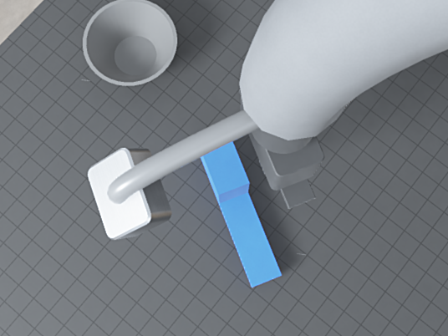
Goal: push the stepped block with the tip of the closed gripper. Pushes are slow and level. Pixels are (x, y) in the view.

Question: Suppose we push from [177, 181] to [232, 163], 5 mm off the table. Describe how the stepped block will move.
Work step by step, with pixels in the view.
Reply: In the view, it goes mostly right.
The center of mass is at [230, 187].
The push's line passes above the center of mass.
Pushing right, above the center of mass, turns it clockwise.
Answer: It slides, and turns clockwise by about 15° (seen from above).
